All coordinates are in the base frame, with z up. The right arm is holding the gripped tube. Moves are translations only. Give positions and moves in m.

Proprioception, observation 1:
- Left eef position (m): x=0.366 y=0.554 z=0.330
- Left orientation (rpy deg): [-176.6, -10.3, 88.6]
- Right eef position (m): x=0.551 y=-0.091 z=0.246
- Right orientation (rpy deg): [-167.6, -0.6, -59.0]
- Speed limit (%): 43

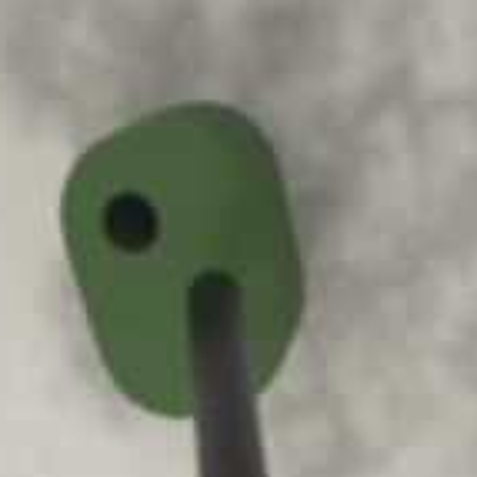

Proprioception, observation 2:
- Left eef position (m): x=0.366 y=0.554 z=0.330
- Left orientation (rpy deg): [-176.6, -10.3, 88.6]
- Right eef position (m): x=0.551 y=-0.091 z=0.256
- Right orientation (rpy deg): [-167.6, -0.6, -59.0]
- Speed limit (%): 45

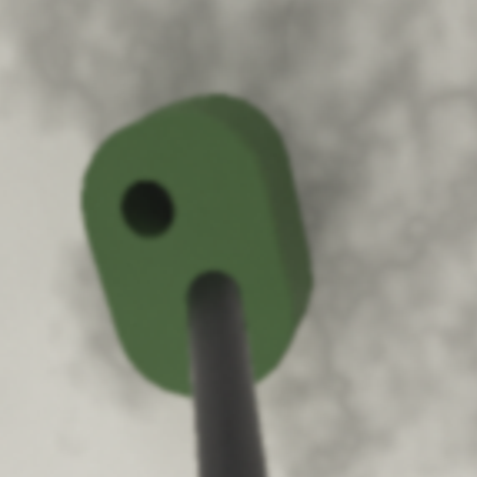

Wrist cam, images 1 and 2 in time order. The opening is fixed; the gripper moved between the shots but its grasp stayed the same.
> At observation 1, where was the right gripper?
x=0.551 y=-0.091 z=0.246
